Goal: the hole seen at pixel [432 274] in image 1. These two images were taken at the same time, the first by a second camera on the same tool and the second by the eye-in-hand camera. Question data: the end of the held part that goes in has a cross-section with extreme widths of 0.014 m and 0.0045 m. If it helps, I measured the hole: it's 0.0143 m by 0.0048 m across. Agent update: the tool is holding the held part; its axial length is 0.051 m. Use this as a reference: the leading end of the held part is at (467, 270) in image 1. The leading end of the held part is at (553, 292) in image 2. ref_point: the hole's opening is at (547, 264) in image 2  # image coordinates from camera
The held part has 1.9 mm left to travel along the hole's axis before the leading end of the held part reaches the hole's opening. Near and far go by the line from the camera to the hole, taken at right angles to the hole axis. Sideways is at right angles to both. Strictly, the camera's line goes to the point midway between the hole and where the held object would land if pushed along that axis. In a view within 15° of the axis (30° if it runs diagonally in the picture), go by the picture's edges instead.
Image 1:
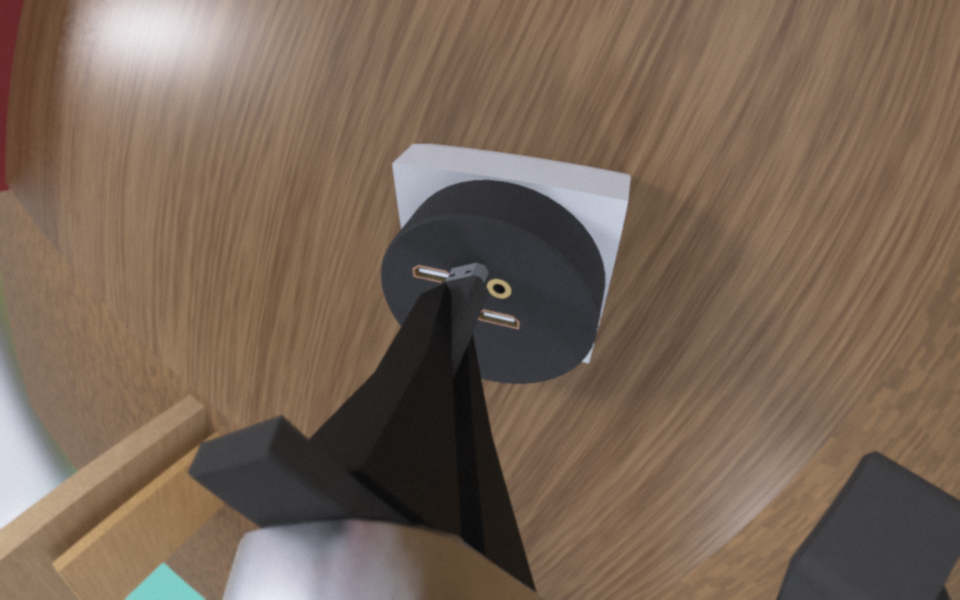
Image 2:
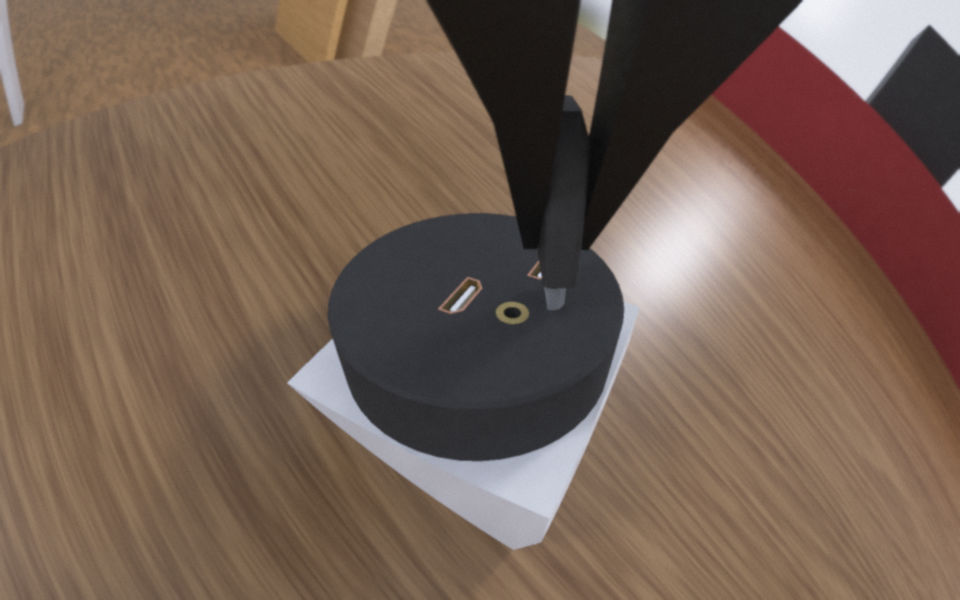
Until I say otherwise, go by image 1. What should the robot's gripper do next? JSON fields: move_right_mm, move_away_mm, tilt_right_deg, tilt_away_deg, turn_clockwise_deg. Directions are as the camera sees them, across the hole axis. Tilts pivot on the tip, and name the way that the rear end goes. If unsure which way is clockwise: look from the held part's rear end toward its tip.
{"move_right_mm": -9.4, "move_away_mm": 12.3, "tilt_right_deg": -2, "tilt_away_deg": -1, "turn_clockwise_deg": 28}
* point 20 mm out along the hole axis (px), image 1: (408, 313)
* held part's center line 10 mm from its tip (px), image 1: (457, 290)
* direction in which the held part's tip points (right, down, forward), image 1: [0.30, -0.69, 0.66]
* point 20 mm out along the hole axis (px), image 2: (552, 204)
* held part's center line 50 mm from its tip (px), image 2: (564, 104)
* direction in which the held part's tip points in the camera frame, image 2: [0.04, 0.76, 0.65]
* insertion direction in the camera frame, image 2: [0.01, 0.77, 0.64]
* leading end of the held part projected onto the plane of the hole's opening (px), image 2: (552, 298)
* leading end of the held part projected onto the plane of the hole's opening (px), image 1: (469, 266)
